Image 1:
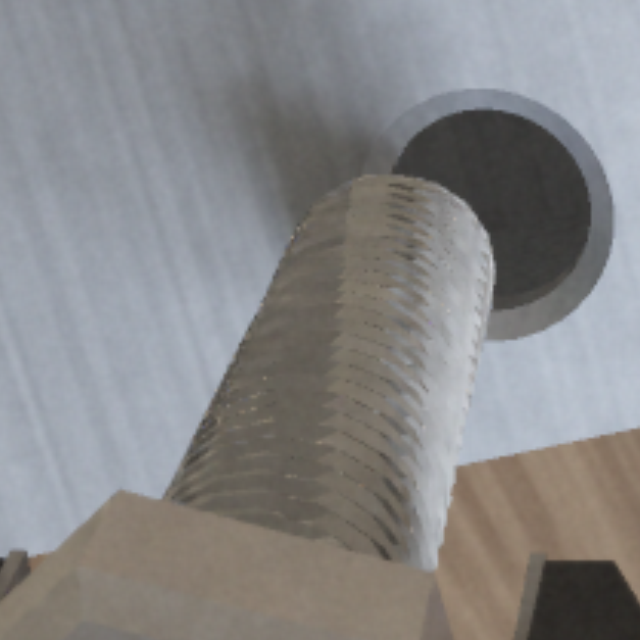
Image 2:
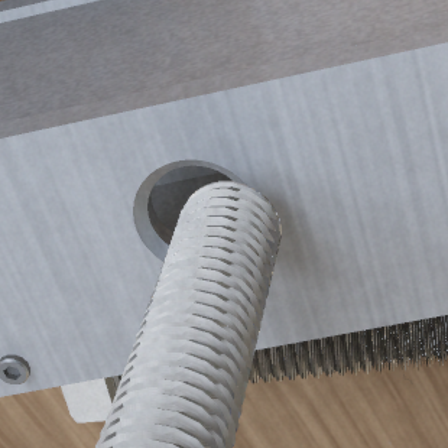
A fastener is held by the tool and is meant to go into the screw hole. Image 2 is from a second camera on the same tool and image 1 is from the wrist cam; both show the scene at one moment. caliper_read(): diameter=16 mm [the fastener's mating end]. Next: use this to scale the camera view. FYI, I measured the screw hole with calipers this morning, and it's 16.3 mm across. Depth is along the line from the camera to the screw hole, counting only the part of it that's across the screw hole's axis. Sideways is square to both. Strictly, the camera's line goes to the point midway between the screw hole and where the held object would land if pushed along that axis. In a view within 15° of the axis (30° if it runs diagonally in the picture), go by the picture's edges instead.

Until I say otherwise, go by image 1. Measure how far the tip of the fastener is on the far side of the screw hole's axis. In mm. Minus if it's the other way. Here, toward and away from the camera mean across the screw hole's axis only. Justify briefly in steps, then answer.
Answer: Image 1: leading end at (393, 270), screw hole at (485, 217)
Image 2: leading end at (231, 225), screw hole at (197, 218)
Let g be the gap along the axis, d the offset away from image 1's camera, and s the offset to the right in image 1
s ≈ -4.2 mm
In image 1 it looks 6.8 mm out along the axis: 0.27 g + 0.96 d + 0.04 s = 6.8
In image 2 it looks -0.3 mm out along the axis: 0.5 g - 0.84 d - 0.2 s = -0.3
Solving: g = 6.7 mm, d = 5.4 mm
So: 5.4
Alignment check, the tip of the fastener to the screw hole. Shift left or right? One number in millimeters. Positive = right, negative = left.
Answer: 4.2
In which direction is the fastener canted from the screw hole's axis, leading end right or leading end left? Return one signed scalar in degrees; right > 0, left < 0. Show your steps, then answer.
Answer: Leading end at (393, 270)
50 mm back along its center line: (312, 499)
If it were straight, that would be at (266, 490)
The difference has a component of 44.6 px right
At about 17.21 px/mm, that's 44.6 / 17.21 = 2.6 mm
Its back end leans asin(2.6 / 50) = 3° that way, so its leading end points left
So: -3
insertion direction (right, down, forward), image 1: [0.00, -0.36, 0.93]
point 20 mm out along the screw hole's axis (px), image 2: (182, 286)
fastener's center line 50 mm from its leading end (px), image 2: (173, 423)
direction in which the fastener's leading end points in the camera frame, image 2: [0.05, -0.64, 0.76]
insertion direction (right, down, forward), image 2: [0.00, -0.65, 0.76]
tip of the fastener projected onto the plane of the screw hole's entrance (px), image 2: (235, 204)
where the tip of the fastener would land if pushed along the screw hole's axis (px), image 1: (406, 248)
